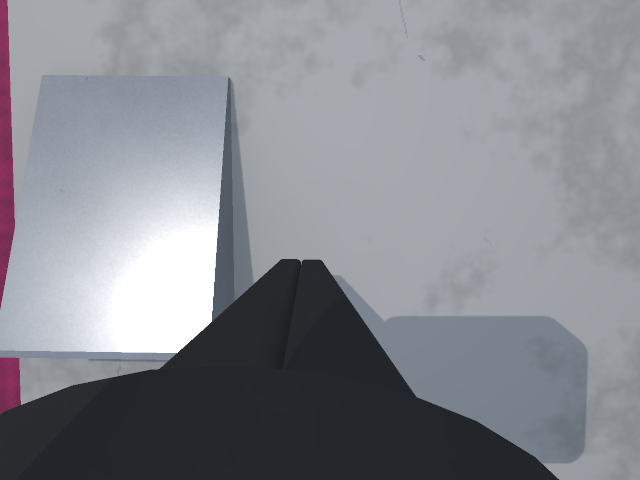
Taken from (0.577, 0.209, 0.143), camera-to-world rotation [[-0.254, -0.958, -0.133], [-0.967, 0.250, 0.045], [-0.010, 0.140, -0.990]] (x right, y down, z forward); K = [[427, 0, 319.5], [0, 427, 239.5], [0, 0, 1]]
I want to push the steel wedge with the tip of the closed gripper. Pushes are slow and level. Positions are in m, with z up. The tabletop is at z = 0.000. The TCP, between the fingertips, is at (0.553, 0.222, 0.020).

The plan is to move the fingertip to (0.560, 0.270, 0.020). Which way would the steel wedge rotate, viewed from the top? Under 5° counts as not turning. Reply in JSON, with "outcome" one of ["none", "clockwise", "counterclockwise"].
{"outcome": "clockwise"}

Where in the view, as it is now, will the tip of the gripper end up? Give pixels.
(141, 286)
